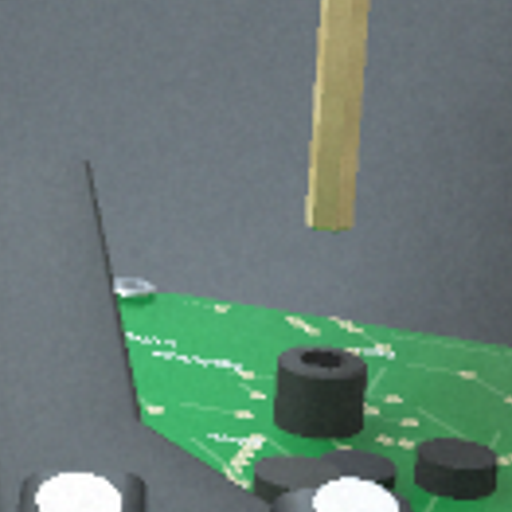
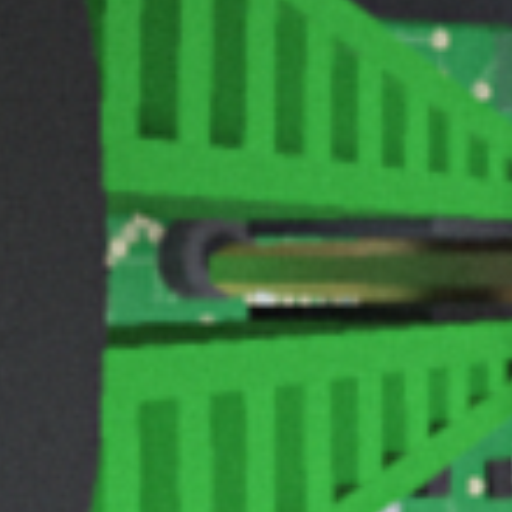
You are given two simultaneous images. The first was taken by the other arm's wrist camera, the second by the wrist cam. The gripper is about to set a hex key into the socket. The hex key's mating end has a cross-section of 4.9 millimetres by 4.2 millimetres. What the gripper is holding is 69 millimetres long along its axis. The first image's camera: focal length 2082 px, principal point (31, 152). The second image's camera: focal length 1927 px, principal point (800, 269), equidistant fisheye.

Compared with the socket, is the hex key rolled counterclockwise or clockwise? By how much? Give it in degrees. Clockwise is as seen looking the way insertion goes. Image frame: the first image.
2° clockwise

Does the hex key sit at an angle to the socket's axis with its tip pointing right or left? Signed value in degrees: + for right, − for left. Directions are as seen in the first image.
1

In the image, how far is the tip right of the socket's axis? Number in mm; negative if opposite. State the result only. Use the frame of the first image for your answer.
-0.5

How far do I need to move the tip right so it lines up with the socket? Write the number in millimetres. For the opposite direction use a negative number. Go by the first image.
0.5

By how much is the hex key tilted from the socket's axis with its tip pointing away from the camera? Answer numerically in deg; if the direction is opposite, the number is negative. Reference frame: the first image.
-5

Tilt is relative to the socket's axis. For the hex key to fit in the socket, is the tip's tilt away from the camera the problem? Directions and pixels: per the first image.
No

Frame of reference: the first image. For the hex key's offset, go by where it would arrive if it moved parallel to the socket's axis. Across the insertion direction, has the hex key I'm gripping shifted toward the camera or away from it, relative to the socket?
It has shifted away from the camera.

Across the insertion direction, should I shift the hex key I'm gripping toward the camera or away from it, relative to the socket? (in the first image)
I should shift it toward the camera.

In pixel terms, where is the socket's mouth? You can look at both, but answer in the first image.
(323, 359)

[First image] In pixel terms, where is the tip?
(328, 227)

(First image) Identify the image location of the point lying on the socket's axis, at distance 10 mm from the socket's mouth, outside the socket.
(331, 264)

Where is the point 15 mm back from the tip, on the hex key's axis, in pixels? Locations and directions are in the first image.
(339, 82)

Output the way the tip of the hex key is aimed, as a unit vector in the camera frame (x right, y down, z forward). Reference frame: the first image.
[-0.05, 0.99, 0.16]

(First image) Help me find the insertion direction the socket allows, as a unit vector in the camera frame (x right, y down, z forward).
[-0.05, 0.97, 0.25]

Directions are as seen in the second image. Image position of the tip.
(229, 269)

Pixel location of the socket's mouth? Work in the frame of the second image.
(223, 255)

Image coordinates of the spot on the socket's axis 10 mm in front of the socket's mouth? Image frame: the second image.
(269, 251)

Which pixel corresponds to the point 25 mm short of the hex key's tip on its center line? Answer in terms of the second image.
(343, 269)

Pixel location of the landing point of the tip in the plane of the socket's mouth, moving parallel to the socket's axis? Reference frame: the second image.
(174, 274)

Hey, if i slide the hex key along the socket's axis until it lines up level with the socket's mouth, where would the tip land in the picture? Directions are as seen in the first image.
(319, 339)
